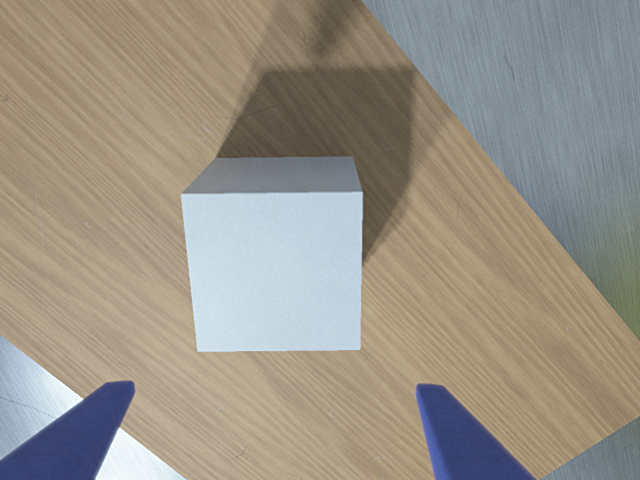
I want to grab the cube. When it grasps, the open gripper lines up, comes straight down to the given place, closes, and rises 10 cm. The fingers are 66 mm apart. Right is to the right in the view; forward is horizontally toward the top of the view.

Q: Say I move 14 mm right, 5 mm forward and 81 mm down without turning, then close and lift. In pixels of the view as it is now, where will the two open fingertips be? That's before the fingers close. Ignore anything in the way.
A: (242, 244) and (418, 246)

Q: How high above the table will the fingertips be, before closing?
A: 32 mm

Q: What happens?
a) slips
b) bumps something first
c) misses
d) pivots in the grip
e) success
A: b

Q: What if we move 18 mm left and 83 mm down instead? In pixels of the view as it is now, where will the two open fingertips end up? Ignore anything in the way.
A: (160, 256) and (333, 257)

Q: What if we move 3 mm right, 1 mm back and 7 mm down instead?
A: (155, 372) and (421, 375)
